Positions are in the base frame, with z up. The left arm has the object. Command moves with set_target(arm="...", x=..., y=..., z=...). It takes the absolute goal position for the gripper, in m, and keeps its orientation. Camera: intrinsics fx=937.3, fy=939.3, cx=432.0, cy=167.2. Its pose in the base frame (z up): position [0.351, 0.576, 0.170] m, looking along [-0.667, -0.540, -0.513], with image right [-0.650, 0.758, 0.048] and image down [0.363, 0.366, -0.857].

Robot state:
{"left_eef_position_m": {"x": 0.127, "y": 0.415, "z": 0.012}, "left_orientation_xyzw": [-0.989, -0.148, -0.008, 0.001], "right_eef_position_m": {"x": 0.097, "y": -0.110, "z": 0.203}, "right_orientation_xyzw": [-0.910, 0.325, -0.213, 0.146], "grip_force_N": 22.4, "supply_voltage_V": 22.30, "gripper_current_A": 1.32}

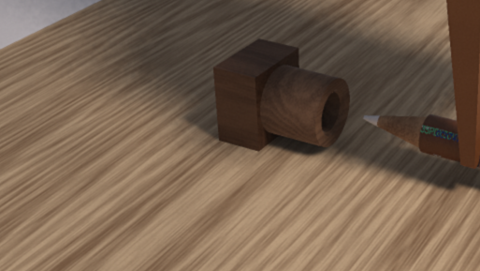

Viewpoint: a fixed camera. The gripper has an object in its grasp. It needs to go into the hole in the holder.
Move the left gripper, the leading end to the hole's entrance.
set_target(arm="left", x=0.132, y=0.404, z=0.012)
